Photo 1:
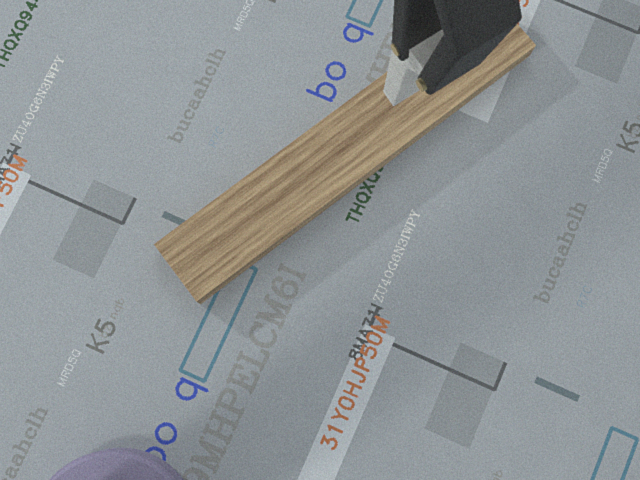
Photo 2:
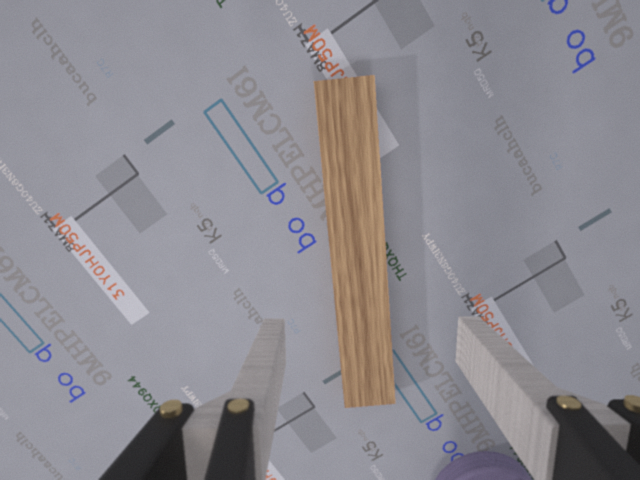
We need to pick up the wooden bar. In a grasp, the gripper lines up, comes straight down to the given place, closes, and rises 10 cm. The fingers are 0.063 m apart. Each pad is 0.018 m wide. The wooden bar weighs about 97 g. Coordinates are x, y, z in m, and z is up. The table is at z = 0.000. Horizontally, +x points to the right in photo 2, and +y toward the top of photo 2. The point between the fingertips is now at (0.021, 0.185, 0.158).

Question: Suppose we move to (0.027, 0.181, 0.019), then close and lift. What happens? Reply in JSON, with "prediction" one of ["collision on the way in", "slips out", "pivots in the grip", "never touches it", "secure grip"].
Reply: {"prediction": "never touches it"}

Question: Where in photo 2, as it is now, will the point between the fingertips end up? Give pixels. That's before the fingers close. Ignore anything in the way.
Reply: (354, 257)

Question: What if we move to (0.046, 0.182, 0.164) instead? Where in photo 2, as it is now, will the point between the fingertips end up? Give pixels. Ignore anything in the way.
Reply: (442, 355)

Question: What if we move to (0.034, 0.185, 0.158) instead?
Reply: (406, 340)

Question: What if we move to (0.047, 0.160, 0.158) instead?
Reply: (435, 400)

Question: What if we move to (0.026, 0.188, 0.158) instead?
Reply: (385, 331)
